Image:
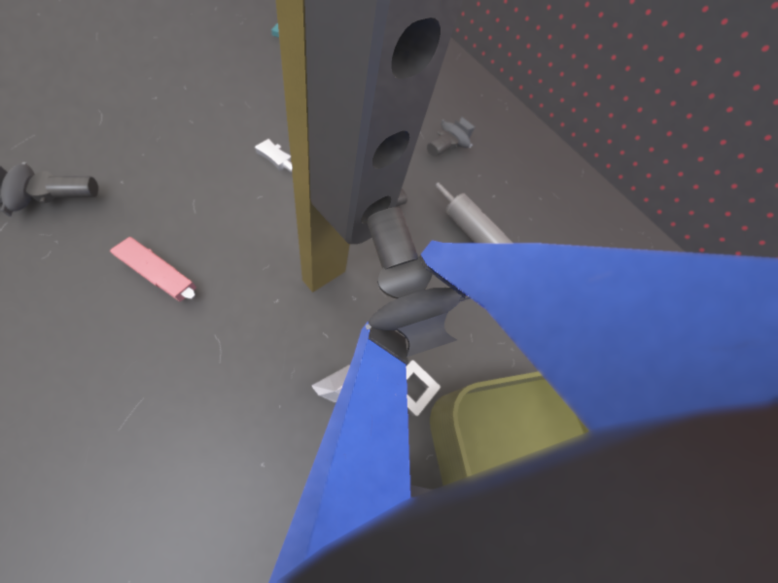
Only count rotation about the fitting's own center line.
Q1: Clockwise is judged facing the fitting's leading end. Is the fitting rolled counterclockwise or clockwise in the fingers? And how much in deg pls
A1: 24 degrees counterclockwise

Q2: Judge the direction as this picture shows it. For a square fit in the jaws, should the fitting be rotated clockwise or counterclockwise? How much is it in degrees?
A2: 24 degrees counterclockwise
